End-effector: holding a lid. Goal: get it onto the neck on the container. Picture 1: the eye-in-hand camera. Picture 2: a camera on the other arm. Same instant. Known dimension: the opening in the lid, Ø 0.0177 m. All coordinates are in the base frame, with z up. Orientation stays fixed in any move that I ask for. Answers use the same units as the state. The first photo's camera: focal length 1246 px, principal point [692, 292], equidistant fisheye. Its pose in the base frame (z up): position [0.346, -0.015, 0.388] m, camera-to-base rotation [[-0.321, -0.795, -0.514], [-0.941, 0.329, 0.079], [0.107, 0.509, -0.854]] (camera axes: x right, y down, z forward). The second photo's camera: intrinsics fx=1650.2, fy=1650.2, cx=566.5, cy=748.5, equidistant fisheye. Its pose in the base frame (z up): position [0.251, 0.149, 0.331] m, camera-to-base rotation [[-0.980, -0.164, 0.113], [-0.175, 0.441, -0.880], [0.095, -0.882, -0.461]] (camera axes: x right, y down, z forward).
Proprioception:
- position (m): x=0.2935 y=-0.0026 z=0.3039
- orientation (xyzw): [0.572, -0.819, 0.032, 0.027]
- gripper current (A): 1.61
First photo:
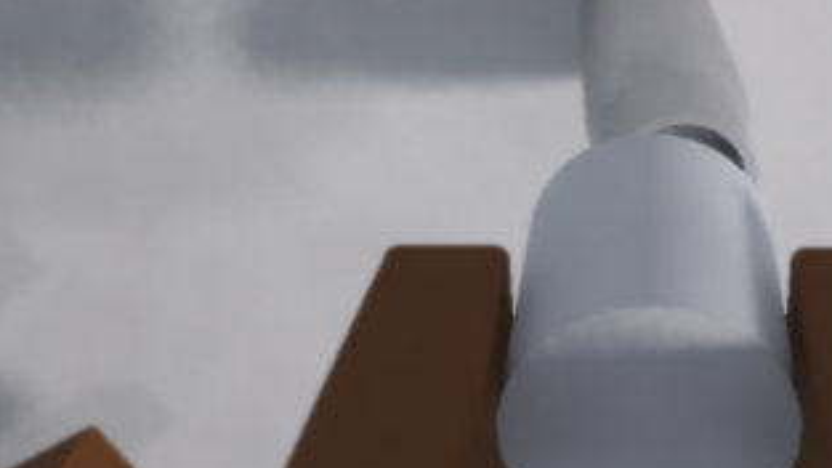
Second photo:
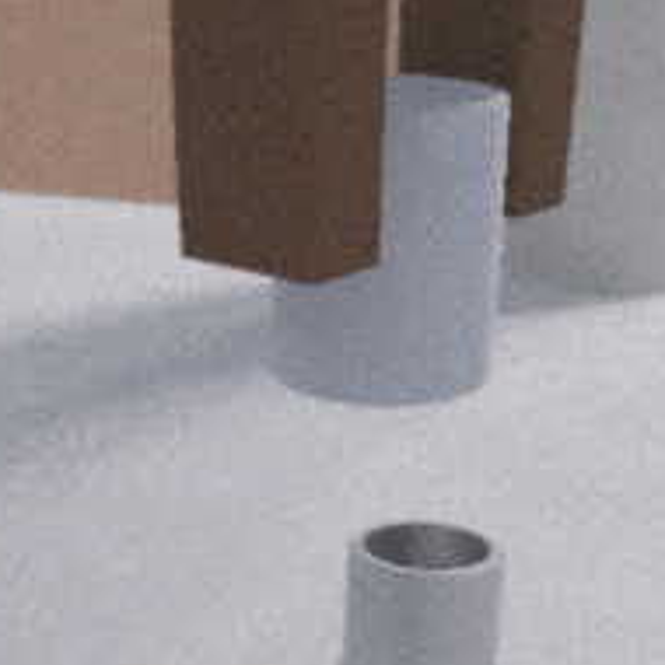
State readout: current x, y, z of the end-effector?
x=0.2935 y=-0.0026 z=0.3039
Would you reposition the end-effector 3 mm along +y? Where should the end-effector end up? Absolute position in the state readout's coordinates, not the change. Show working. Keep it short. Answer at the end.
Now at x=0.2935 y=-0.0026 z=0.3039
Move by x=0.0000 y=0.0030 z=0.0000
x: 0.2935 + 0.0000 = 0.2935
y: -0.0026 + 0.0030 = 0.0004
z: 0.3039 + 0.0000 = 0.3039
Answer: x=0.2935 y=0.0004 z=0.3039
